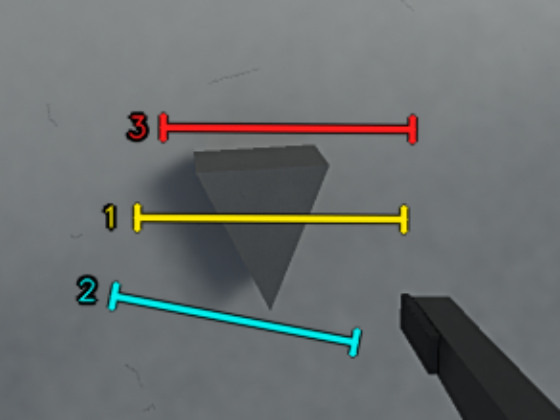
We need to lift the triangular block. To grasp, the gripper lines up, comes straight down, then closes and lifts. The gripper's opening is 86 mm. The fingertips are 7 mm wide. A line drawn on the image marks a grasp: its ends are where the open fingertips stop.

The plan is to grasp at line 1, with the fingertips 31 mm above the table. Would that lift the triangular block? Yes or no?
No
